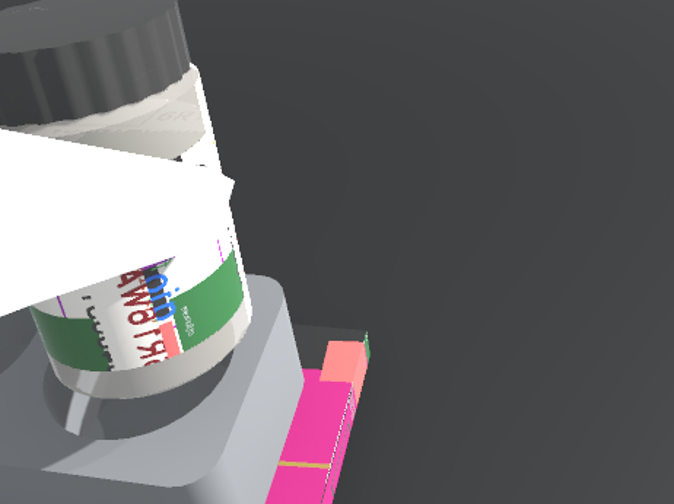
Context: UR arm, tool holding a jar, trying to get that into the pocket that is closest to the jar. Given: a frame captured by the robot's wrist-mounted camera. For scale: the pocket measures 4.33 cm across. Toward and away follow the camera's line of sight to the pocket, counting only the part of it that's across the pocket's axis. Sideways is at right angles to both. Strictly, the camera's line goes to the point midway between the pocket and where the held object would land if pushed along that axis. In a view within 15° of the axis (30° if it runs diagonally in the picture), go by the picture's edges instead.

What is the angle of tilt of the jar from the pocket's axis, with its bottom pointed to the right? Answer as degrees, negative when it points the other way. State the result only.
-4.2

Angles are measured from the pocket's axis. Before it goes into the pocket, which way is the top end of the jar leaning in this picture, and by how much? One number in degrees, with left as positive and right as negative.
-4.2°

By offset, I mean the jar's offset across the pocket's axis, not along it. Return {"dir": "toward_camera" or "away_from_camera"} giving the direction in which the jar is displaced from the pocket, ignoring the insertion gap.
{"dir": "toward_camera"}

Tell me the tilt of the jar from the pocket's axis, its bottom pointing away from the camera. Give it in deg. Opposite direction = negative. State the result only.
-9.7

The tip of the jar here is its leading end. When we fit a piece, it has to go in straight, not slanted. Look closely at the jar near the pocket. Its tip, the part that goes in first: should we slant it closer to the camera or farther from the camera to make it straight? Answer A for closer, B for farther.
B

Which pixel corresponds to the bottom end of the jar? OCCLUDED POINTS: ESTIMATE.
(157, 335)

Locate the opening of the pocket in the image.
(140, 356)

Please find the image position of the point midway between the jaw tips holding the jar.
(119, 151)

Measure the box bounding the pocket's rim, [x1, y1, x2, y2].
[43, 288, 234, 440]

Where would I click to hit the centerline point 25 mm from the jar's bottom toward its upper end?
(127, 239)

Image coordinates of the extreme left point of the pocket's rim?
(44, 400)

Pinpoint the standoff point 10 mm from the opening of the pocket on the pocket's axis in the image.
(128, 327)

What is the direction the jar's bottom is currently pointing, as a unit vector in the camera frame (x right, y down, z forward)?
[0.09, 0.89, 0.45]

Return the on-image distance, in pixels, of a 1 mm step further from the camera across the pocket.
3.1

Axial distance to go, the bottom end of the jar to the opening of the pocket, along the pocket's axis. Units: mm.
10.7 mm

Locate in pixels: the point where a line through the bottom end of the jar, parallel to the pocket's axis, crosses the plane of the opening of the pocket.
(169, 366)
